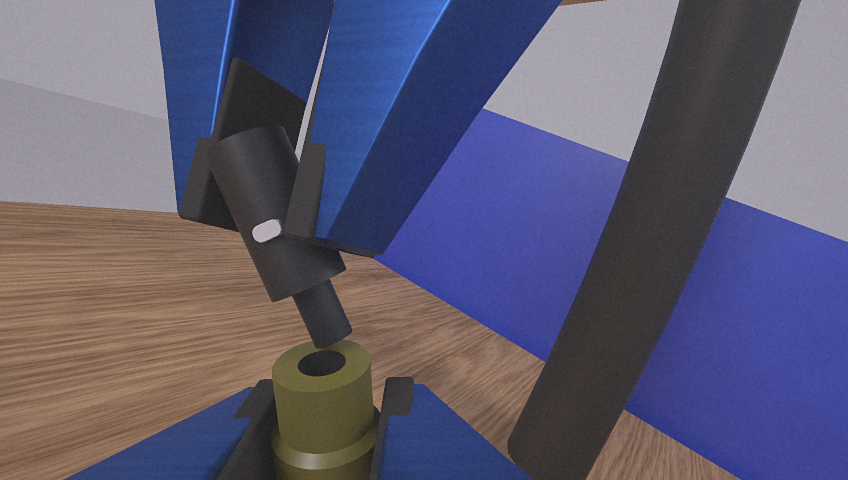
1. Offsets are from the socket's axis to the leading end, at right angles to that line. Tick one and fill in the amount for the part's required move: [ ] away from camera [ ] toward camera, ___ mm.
Toward camera, 4 mm

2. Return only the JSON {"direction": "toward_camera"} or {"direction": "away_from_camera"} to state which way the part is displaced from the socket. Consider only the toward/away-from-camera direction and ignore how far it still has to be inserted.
{"direction": "away_from_camera"}

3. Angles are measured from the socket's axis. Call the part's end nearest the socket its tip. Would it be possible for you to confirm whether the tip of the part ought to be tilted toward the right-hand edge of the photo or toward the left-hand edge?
It ought to be tilted toward the left-hand edge.

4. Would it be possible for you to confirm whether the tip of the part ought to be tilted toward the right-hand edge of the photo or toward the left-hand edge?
It ought to be tilted toward the left-hand edge.

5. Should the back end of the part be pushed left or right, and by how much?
Right, 19°

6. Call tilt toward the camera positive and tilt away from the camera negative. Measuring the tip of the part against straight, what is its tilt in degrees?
+18°

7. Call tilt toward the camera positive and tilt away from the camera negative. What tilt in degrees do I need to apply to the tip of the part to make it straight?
-18°

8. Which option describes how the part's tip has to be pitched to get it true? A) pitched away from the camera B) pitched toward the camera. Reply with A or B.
A

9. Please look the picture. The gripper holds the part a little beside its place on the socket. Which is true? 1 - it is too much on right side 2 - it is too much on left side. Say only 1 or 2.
1

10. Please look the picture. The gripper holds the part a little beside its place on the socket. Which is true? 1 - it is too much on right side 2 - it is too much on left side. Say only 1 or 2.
1
